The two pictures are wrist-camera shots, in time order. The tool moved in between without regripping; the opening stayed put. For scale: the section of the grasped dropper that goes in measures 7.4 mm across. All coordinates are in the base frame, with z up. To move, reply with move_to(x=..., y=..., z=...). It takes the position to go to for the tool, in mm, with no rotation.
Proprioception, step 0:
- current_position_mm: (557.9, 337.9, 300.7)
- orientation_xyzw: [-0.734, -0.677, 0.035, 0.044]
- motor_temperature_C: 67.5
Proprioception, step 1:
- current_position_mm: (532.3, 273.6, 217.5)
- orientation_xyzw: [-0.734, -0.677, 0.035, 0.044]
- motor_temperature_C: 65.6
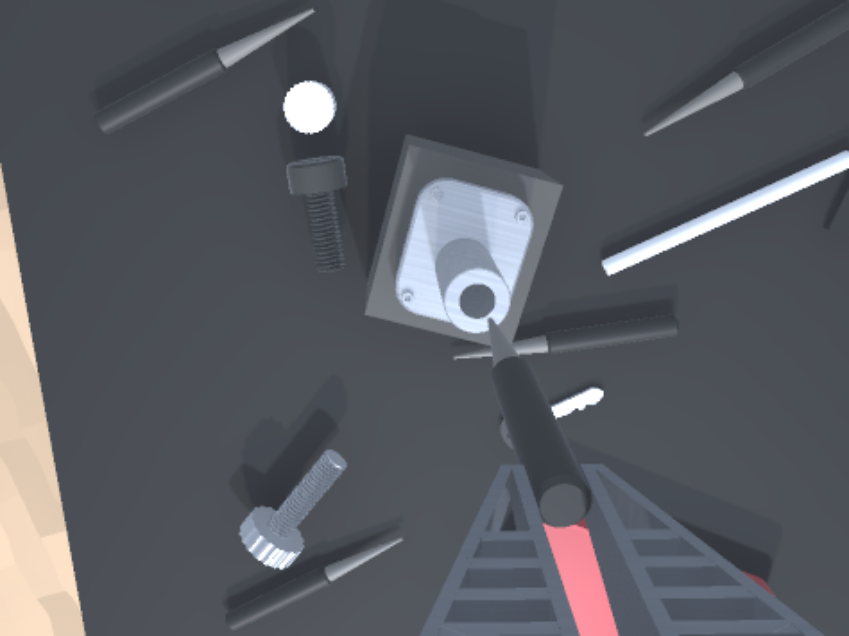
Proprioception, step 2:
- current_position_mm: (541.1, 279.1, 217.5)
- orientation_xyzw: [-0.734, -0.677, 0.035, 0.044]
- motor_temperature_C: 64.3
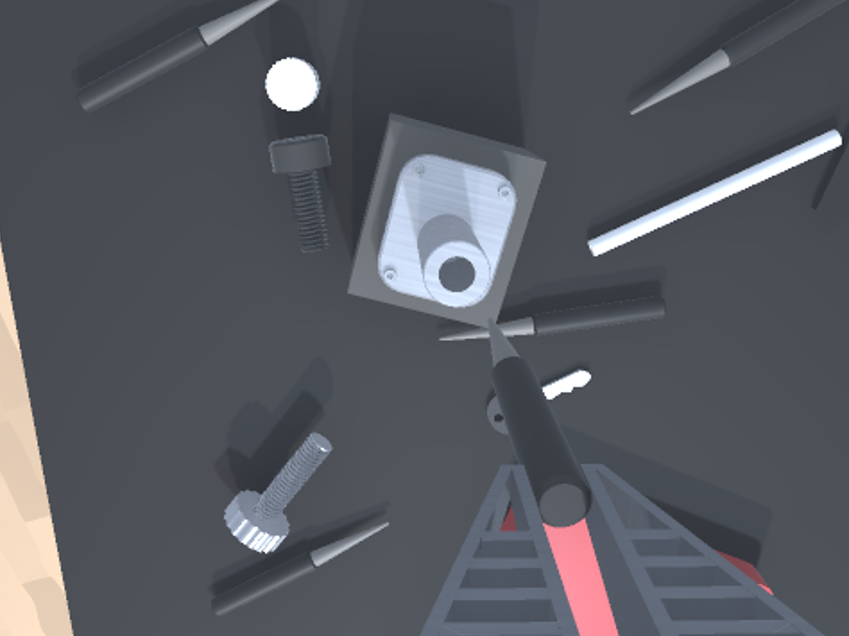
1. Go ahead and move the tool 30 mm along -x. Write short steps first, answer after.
Now at (541.1, 279.1, 217.5)
Move by (-30.0, 0.0, 0.0)
x: 541.1 - 30.0 = 511.1
y: 279.1 + 0.0 = 279.1
z: 217.5 + 0.0 = 217.5
Answer: move_to(x=511.1, y=279.1, z=217.5)

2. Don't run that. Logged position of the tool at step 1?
(532.3, 273.6, 217.5)
